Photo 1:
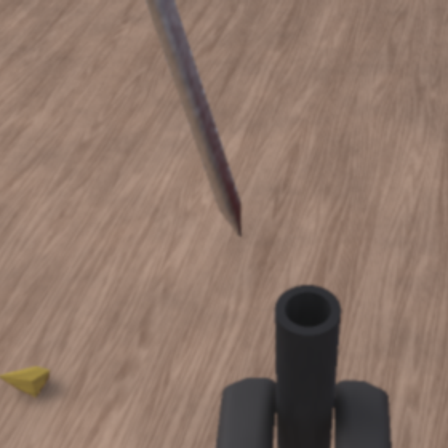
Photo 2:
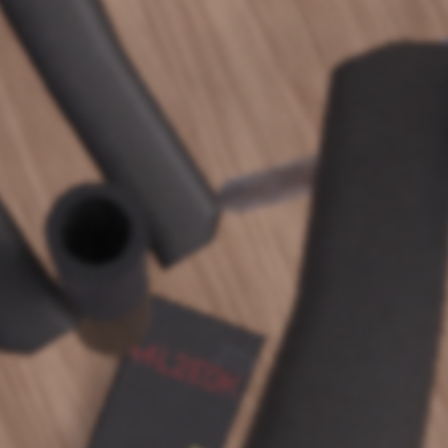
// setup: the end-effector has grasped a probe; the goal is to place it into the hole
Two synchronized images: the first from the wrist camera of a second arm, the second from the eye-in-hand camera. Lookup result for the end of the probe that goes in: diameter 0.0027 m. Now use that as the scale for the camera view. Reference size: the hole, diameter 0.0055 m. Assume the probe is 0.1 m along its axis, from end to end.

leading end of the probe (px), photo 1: [240, 236]
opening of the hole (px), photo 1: [308, 309]
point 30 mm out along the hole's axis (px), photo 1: [314, 88]
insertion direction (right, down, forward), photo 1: [-0.02, 0.56, 0.83]
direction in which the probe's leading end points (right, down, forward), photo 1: [0.24, 0.71, 0.66]
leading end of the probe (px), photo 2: [214, 202]
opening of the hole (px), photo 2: [96, 231]
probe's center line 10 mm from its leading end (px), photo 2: [267, 187]
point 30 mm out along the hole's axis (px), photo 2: [84, 161]
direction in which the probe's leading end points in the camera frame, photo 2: [-0.52, 0.11, 0.85]
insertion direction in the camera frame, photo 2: [-0.19, 0.16, 0.97]
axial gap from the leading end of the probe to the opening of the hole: 7.6 mm
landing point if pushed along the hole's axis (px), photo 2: [212, 218]
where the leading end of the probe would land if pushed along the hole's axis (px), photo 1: [242, 282]

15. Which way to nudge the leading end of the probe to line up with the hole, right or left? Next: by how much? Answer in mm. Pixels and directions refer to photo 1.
7.7 mm right

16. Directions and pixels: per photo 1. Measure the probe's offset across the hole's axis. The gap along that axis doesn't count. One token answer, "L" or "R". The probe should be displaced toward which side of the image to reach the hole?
R

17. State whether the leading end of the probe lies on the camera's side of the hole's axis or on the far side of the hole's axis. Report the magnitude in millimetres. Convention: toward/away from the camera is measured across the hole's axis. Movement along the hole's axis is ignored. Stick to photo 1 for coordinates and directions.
4.3 mm to the far side

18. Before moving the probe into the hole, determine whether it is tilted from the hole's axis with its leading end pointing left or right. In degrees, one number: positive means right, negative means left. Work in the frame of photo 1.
14.7

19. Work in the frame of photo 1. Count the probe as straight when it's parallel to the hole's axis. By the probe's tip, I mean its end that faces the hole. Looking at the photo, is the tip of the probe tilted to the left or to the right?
To the right.

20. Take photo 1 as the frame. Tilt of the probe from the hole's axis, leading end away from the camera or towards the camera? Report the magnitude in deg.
14.2° towards

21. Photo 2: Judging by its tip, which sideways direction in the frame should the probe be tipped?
Right
